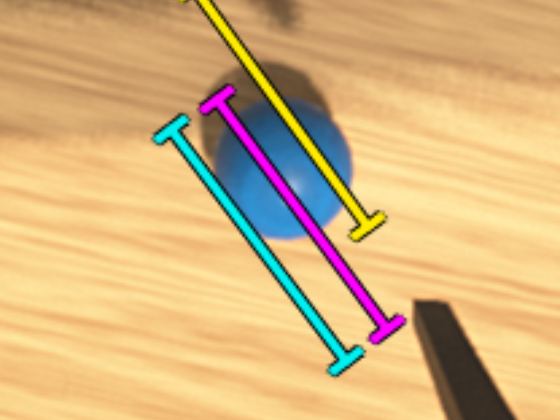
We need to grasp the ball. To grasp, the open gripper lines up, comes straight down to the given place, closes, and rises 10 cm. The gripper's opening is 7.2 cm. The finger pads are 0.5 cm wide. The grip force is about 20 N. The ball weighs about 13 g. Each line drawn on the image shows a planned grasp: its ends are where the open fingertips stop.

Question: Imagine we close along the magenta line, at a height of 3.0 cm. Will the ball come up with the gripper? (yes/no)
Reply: no
